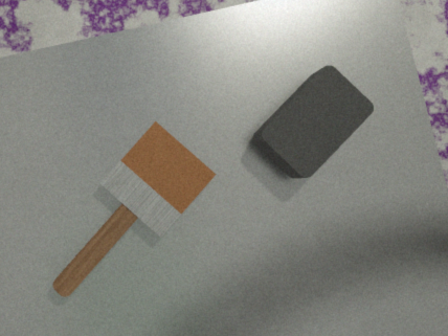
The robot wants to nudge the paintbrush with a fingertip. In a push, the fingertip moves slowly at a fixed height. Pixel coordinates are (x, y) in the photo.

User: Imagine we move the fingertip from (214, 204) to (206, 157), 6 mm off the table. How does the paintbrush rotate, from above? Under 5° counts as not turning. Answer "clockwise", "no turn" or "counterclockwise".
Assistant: counterclockwise
